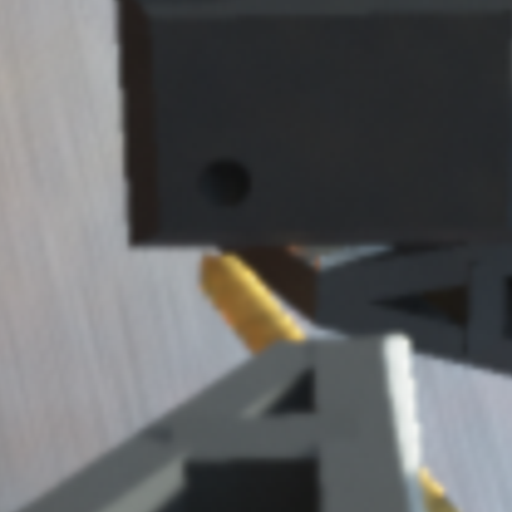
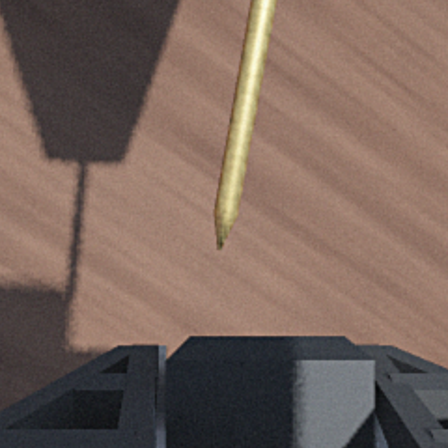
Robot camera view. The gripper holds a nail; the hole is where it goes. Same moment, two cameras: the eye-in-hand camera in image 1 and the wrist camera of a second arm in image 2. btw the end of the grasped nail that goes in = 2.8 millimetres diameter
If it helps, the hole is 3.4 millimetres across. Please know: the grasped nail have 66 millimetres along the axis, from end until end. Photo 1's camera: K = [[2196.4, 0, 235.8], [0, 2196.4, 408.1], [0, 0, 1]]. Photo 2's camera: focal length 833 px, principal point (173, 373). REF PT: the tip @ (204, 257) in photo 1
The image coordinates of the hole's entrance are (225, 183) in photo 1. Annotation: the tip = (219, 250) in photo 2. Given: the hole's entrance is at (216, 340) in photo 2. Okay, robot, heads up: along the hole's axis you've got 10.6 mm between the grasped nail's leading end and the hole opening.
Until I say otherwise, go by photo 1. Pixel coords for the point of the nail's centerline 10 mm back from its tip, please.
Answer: (249, 310)
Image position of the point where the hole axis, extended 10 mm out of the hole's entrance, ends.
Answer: (223, 257)
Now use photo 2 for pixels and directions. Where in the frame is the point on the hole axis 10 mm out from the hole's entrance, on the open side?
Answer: (216, 254)
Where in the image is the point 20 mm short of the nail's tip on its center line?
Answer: (251, 71)
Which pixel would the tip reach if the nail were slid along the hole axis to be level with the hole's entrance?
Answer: (219, 340)
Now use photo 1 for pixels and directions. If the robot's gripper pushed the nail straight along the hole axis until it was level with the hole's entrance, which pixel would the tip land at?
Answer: (207, 178)
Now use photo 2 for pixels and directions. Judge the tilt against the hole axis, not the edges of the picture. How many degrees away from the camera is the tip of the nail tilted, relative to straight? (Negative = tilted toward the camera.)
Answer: 15°
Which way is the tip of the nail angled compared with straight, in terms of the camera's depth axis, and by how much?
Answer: Away from the camera, 15°
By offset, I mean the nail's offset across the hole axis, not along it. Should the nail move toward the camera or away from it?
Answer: toward
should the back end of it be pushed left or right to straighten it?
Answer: left
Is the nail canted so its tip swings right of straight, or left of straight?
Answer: Left
